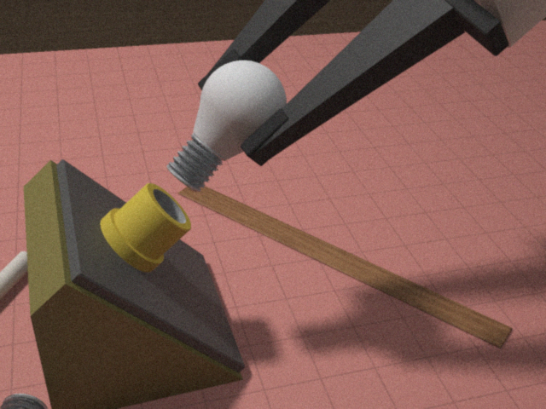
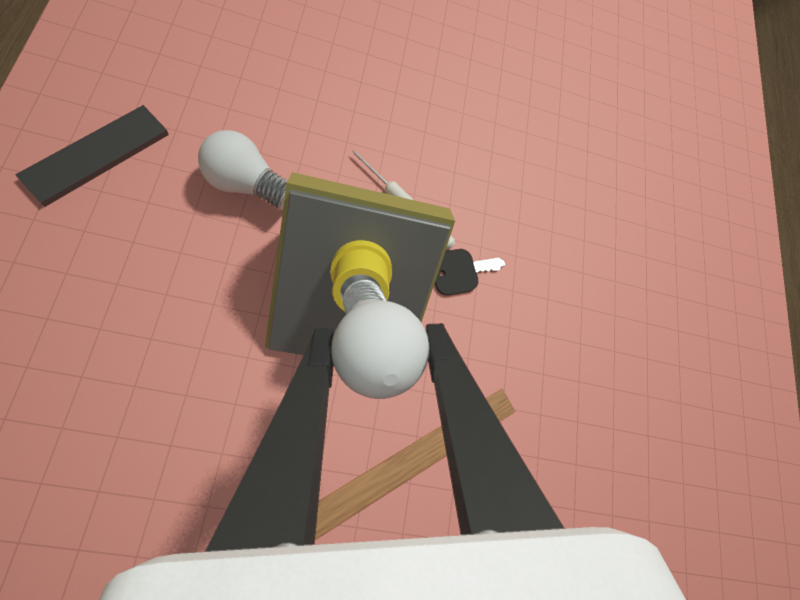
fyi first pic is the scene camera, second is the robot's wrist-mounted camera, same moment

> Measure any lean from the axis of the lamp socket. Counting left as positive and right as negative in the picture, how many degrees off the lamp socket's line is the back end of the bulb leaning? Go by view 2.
-10°

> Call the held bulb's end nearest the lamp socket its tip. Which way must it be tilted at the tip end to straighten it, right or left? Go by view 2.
right

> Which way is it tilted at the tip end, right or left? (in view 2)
left

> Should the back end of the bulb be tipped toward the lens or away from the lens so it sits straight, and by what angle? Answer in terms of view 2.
Away from the lens, 2°

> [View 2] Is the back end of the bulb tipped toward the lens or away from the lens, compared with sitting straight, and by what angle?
Toward the lens, 2°

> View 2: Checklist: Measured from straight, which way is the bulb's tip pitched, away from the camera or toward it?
The tip is pitched 2° away from the camera.

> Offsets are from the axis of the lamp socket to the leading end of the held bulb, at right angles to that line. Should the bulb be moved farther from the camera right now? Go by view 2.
Yes

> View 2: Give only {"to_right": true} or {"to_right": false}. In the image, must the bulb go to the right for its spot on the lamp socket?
{"to_right": false}

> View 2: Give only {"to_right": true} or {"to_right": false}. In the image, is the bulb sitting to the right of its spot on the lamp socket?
{"to_right": true}
